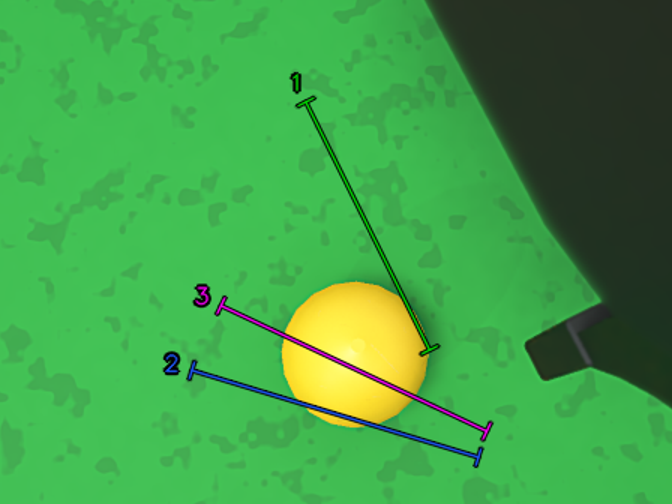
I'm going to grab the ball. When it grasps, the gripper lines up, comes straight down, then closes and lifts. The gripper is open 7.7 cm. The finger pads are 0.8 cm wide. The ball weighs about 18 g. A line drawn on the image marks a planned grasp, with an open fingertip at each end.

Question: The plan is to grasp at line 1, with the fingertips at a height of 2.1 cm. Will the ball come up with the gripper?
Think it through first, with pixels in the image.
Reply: Open fingertips: (305, 101) and (429, 350)
Way in: a finger hits the ball at (416, 356).
Answer: No.
